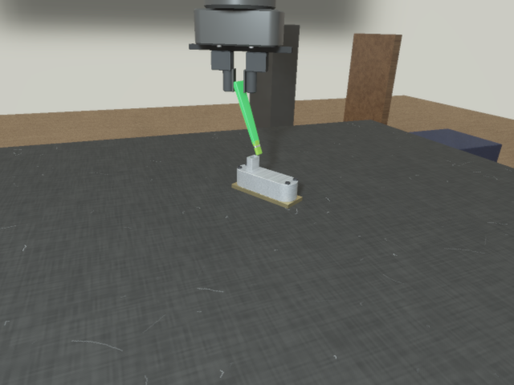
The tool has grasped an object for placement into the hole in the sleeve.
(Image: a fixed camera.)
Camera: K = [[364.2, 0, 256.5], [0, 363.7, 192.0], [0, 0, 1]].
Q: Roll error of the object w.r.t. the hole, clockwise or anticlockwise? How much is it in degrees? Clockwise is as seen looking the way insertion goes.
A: Unclear from this view: somewhere between 46° clockwise and 12° anticlockwise. A closer look or another angle would help.
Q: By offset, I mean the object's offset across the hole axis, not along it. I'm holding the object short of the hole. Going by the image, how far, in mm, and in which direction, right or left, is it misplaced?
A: 7 mm, right
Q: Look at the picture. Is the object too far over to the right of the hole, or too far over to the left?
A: right
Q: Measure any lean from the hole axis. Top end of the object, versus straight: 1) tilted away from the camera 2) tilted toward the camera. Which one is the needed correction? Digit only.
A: 2
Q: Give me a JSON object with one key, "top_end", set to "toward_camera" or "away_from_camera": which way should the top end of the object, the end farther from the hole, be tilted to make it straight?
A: {"top_end": "toward_camera"}
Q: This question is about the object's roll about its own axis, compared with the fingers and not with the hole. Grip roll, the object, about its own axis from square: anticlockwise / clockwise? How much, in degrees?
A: Hard to tell from this view: somewhere between 44° clockwise and 14° anticlockwise. I'd look again from closer, or from another side.
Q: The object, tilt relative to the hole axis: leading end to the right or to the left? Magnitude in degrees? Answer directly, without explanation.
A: Right, 18°
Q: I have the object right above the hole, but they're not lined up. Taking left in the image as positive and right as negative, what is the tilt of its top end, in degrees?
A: 18°
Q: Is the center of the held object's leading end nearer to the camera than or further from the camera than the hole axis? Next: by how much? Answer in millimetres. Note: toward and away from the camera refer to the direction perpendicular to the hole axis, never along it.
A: Can't tell exactly from this view: somewhere between 4 mm nearer and 11 mm further. I'd look again from closer, or from another side.
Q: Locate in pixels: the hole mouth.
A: (253, 156)
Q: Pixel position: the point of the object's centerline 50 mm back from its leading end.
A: (246, 111)
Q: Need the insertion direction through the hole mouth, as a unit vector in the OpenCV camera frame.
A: [-0.02, 0.91, 0.41]
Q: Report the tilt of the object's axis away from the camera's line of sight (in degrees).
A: 86°
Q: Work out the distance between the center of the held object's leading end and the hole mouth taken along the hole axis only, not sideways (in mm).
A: 1 mm
